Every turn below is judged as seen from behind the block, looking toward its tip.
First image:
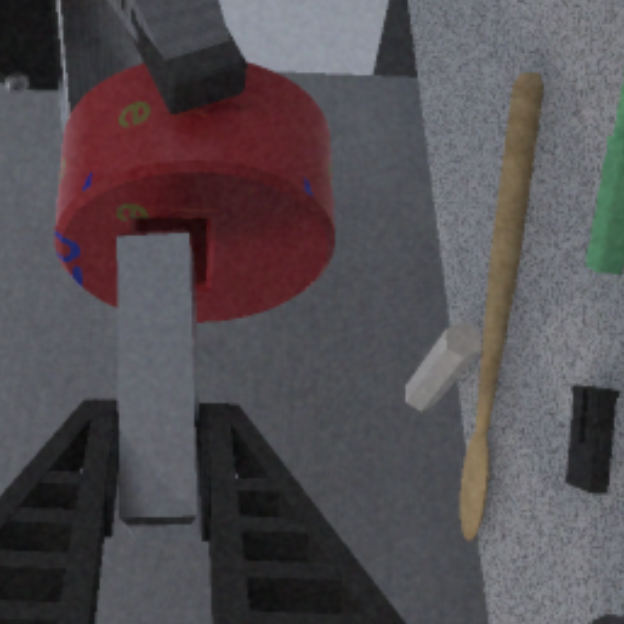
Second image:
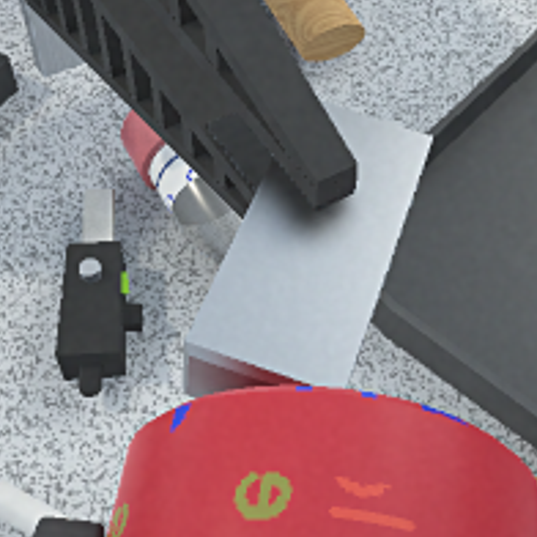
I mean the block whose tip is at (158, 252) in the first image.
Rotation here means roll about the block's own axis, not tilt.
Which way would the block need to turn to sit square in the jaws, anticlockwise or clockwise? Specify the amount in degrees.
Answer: Clockwise, 5 deg
